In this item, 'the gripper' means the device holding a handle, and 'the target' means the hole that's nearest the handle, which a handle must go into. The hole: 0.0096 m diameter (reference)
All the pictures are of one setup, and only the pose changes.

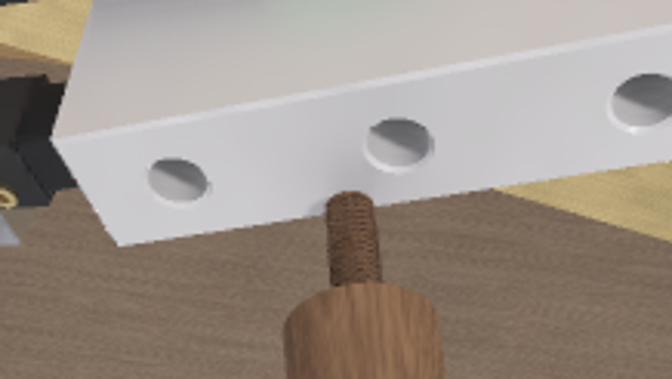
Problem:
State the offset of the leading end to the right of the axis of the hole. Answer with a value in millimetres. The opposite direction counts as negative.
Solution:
-7
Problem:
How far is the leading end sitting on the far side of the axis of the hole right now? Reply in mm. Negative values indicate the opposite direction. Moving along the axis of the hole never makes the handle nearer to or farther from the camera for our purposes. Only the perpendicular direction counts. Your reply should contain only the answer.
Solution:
+11
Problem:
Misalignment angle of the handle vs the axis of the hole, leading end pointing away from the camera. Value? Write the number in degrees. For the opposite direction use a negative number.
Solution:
-3
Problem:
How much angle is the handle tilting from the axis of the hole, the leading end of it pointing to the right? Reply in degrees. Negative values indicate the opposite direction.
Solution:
-8
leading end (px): (349,206)

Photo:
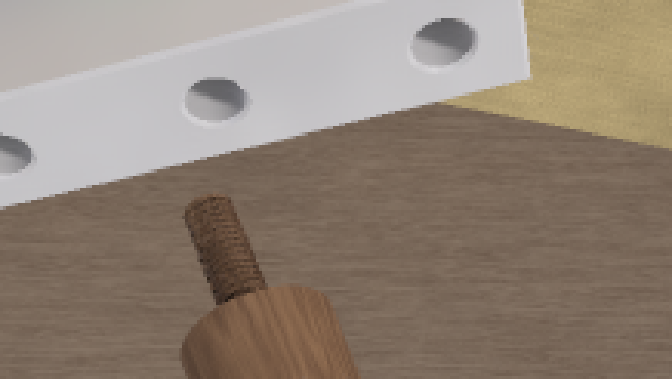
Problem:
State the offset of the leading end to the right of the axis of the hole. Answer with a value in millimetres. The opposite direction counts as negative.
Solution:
-2
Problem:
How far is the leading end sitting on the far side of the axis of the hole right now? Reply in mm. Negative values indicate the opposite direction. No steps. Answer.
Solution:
+4
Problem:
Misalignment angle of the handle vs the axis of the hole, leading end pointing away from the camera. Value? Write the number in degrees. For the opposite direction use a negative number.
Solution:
+1
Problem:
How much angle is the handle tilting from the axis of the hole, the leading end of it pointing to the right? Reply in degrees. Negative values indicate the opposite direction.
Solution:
-14
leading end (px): (207,209)

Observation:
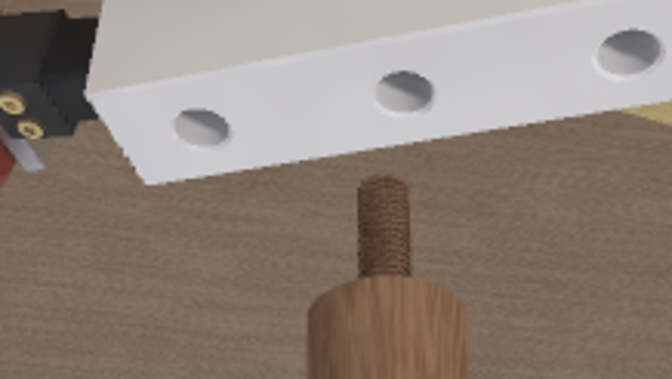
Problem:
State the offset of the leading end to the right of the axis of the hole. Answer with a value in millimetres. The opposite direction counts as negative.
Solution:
-3
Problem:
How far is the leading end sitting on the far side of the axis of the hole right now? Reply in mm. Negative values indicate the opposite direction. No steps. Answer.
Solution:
-3
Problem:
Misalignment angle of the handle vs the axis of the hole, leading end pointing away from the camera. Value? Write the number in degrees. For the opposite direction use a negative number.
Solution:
0
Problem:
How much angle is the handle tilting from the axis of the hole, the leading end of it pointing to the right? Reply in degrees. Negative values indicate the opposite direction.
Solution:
-3
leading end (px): (383,188)

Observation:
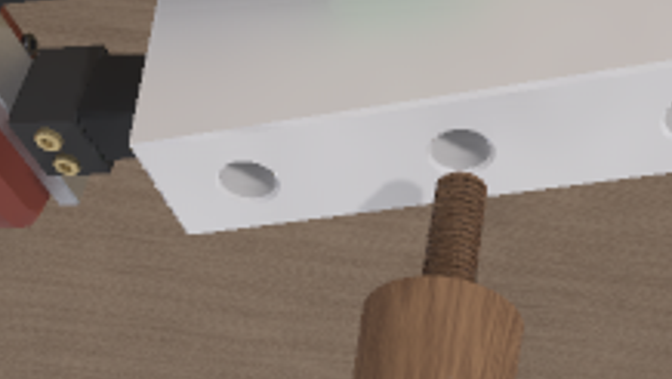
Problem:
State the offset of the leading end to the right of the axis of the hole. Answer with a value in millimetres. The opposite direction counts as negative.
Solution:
0
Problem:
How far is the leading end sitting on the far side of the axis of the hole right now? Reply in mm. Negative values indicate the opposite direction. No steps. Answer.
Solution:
-4
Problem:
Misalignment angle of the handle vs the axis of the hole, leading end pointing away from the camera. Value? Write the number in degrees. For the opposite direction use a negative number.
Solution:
-1
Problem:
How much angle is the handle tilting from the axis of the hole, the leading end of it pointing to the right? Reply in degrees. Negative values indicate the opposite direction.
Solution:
+6
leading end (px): (461,186)

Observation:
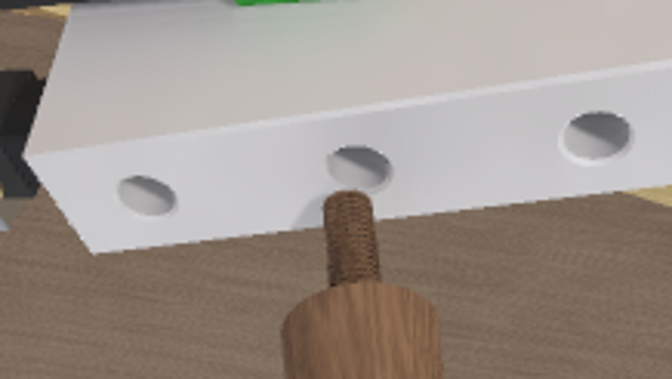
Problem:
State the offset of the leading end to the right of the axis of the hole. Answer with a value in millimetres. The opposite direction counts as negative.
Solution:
-1
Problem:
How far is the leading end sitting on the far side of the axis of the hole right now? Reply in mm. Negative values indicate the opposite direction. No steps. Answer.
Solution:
+4
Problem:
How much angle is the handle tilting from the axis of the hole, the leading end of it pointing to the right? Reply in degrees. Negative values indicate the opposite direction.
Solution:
-10
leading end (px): (347,205)

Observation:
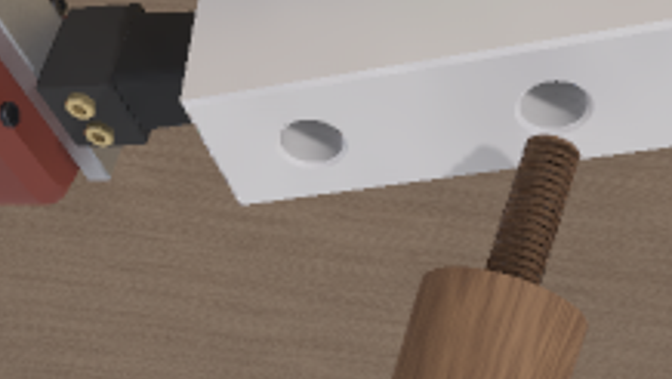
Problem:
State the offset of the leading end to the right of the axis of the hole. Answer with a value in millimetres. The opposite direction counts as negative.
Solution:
0
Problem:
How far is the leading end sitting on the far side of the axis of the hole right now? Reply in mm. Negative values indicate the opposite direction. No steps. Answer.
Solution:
0
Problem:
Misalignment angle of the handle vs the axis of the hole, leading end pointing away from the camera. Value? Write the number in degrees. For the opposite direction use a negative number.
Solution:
-12
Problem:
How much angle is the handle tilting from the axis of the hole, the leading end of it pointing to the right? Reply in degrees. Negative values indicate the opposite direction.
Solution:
+17
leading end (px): (553,148)

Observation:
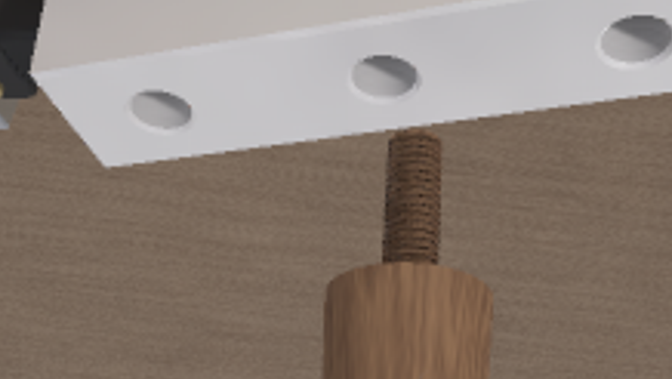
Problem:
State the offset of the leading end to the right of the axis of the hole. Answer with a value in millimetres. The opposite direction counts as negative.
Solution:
+5
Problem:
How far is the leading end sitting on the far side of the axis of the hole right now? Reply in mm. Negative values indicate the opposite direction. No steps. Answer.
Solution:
0
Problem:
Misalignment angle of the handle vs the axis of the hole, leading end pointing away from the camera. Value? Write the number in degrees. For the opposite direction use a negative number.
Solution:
-6
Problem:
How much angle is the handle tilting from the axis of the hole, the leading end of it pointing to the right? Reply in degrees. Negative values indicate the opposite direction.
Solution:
0
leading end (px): (415,142)

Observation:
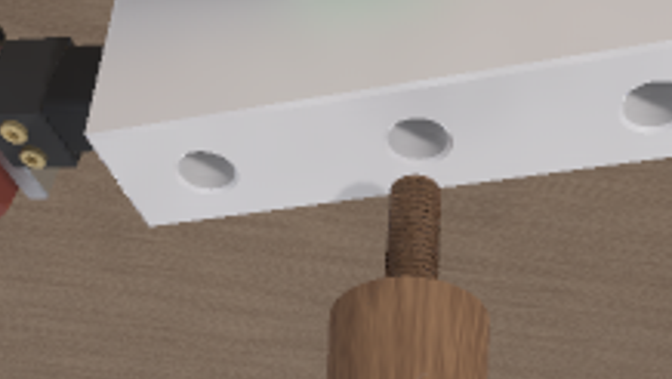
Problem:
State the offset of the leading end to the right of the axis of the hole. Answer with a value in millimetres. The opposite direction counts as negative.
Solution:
0
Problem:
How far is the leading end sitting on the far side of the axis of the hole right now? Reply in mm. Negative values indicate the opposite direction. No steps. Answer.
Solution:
0
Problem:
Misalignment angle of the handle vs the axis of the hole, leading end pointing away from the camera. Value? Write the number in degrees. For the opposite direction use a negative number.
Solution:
0
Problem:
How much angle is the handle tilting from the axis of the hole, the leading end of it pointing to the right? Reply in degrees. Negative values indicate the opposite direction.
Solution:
0
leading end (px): (415,190)
